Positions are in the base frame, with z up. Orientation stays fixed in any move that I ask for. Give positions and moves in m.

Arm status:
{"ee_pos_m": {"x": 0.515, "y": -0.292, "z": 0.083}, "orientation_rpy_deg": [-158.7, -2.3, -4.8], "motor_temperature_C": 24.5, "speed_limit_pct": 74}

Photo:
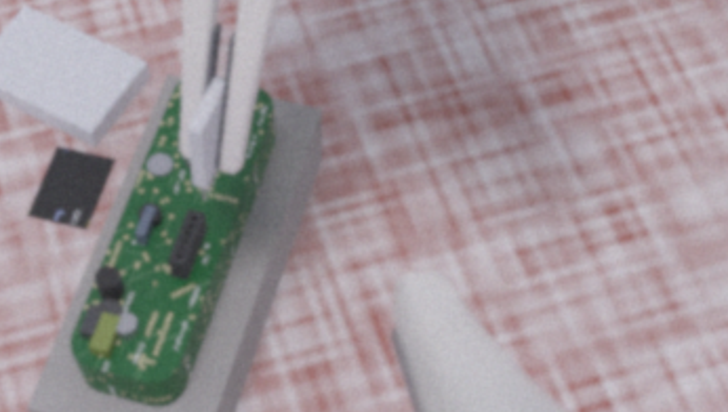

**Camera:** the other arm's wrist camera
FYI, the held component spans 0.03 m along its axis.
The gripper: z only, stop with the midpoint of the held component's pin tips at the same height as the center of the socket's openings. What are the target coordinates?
{"x": 0.515, "y": -0.292, "z": 0.062}
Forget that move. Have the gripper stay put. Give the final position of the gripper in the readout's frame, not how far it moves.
{"x": 0.515, "y": -0.292, "z": 0.083}
